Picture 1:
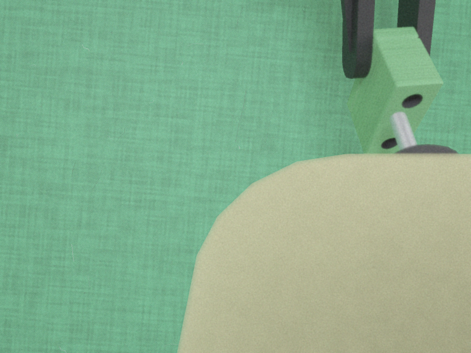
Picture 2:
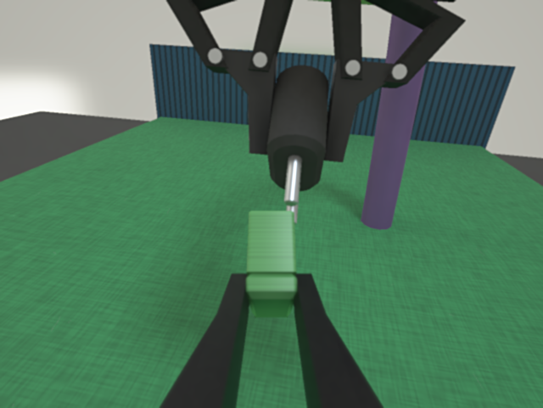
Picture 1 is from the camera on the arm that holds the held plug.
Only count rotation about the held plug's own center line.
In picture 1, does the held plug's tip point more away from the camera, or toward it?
Away
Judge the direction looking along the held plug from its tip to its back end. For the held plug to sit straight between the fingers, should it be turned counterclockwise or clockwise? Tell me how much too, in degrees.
Clockwise, 3°
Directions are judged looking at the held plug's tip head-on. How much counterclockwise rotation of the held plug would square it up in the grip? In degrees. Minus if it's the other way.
-3
